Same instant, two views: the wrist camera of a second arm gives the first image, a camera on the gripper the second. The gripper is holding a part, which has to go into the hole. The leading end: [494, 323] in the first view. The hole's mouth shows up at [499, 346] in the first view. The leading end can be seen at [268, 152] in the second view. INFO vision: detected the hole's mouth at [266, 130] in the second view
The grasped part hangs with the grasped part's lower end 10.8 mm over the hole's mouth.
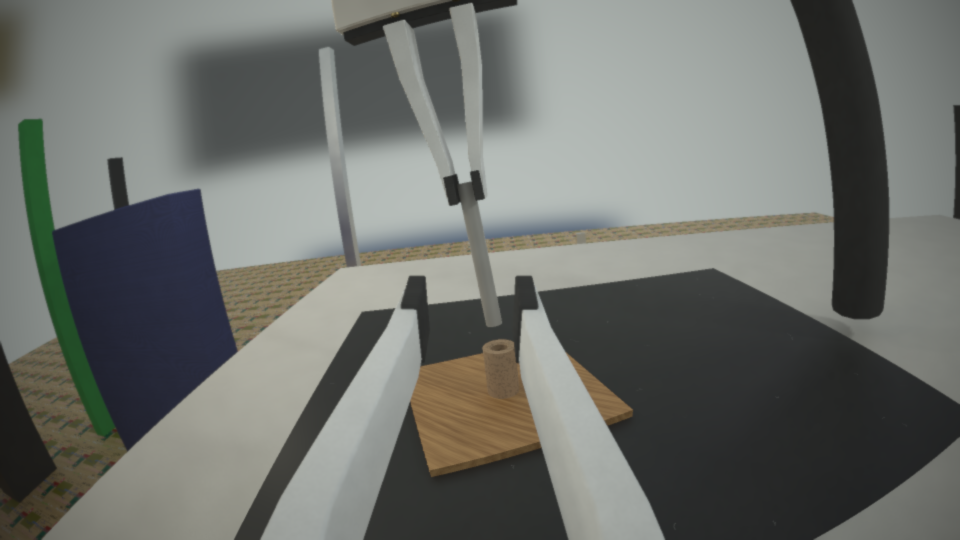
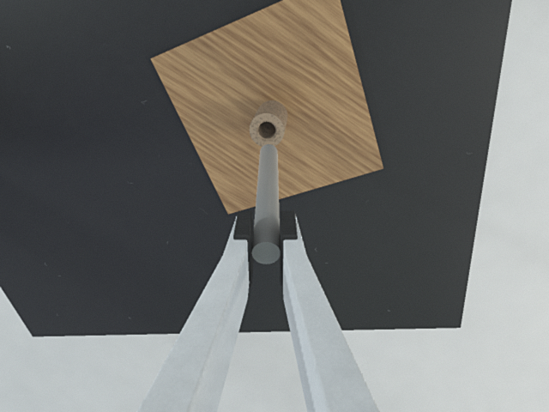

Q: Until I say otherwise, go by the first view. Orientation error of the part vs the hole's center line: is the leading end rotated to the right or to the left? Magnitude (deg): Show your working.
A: Leading end at [494, 323]
50 mm back along its center line: [477, 240]
If it were straight, that would be at [485, 239]
The difference has a component of 8.3 px to the left
At about 1.81 px/mm, that's 8.3 / 1.81 = 4.6 mm
Its tail end leans asin(4.6 / 50) = 5° that way, so its leading end points to the right
So: Right, 5 degrees

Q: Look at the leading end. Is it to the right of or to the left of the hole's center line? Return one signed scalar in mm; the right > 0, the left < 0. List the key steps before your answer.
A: Leading end at [494, 323], hole at [499, 346]
Gap along the axis ≈ 10.8 mm
Pushed straight in, it lands at [495, 340]
Its miss has a component of 2.5 px to the left
Scale that way ≈ 1.72 px/mm
Offset = 2.5 / 1.72 = 1.5 mm
So: -1.5

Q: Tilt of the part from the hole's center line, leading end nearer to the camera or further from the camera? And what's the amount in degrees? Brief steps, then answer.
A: If it were straight, the part would be seen about 68° from end-on
It's seen about 71° from end-on
Its tail end leans 71 - 68 = 3° further from the camera, so its leading end points nearer to the camera
So: Nearer, 3 degrees

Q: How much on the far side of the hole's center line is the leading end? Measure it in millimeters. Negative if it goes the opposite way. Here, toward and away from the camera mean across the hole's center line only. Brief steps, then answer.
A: The first view: leading end at [494, 323], hole at [499, 346]
The second view: leading end at [268, 152], hole at [266, 130]
Let g be the gap along the axis, d the offset away from the first view's camera, and s the offset to the right in the first view
s ≈ -1.4 mm
In the first view it looks 13.4 mm out along the axis: 0.9 g + 0.43 d = 13.4
In the second view it looks 10.1 mm out along the axis: 0.32 g + 0.86 d + 0.41 s = 10.1
Solving: g = 10.9 mm, d = 8.4 mm
So: 8.4
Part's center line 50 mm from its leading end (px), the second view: [267, 201]
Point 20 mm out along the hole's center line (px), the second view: [262, 143]
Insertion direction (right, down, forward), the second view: [0.09, -0.49, 0.87]
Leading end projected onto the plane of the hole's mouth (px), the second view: [270, 145]
